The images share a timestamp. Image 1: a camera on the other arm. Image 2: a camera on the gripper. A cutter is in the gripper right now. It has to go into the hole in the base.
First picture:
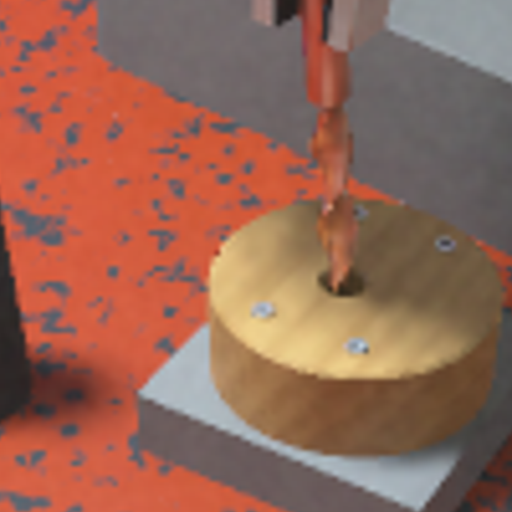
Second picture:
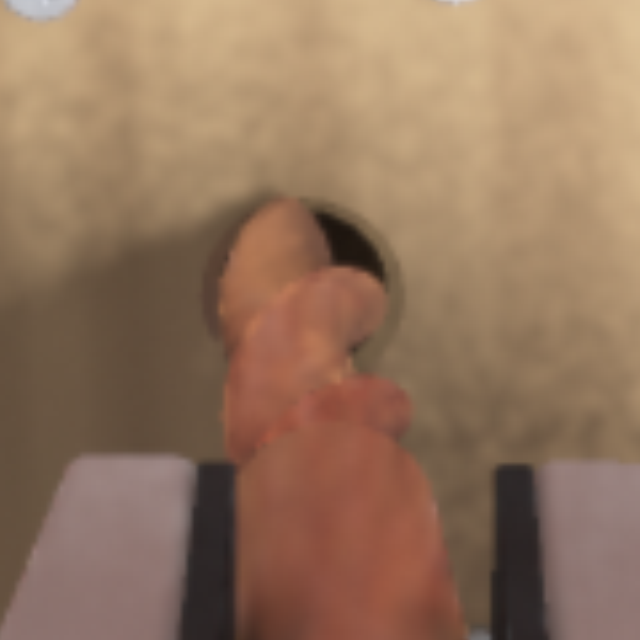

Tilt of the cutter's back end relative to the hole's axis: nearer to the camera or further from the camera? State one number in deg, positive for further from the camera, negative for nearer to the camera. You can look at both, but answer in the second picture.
-6
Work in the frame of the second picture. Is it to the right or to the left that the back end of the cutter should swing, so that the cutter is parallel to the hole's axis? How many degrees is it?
2 degrees left
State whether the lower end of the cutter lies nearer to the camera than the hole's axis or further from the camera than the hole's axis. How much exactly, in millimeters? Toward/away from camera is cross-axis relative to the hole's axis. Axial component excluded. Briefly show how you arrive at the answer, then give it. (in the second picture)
The second picture: leading end at [298, 270], hole at [302, 295]
The first picture: leading end at [339, 275], hole at [343, 281]
Let g be the gap along the axis, d the offset away from the second picture's camera, and s the offset to the right in the second picture
s ≈ -0.2 mm
In the second picture it looks -1.2 mm out along the axis: 0.33 g + 0.94 d = -1.2
In the first picture it looks 1.0 mm out along the axis: 0.79 g + 0.53 d + 0.3 s = 1.0
Solving: g = 2.9 mm, d = -2.3 mm
So: 2.3 mm nearer
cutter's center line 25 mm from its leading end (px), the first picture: [333, 173]
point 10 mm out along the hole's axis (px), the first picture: [346, 239]
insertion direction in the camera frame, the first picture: [0.00, 0.68, 0.73]
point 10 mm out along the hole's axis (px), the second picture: [302, 365]
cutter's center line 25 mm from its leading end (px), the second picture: [315, 400]
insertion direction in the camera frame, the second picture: [0.00, -0.27, 0.96]
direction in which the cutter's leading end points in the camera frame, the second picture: [-0.03, -0.16, 0.99]
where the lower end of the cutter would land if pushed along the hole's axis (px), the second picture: [298, 252]
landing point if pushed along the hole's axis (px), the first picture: [338, 287]
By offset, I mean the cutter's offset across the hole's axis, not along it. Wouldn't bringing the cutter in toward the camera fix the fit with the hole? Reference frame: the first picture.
No
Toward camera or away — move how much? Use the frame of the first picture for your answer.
2.1 mm away from the camera.
